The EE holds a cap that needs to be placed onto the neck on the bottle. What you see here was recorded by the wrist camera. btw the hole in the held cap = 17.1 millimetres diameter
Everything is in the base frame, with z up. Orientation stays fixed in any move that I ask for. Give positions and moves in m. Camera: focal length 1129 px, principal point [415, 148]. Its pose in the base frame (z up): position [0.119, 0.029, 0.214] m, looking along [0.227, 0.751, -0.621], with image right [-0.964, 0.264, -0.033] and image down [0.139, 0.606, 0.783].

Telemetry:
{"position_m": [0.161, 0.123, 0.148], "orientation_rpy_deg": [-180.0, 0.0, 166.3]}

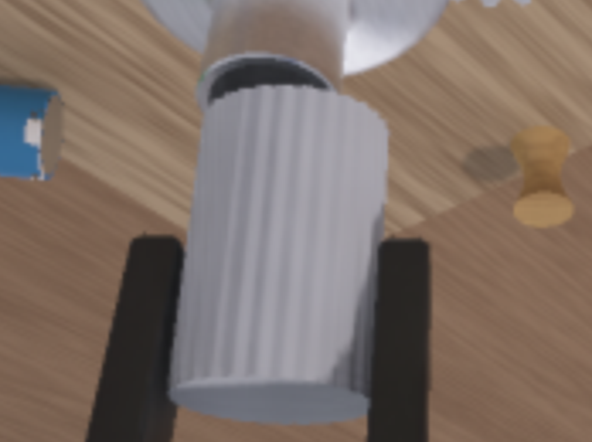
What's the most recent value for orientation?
[-180.0, 0.0, 166.3]
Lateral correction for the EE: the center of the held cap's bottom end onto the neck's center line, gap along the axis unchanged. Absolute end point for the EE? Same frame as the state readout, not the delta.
[0.164, 0.122, 0.148]
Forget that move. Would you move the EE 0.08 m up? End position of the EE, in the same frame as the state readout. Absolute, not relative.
[0.161, 0.123, 0.228]
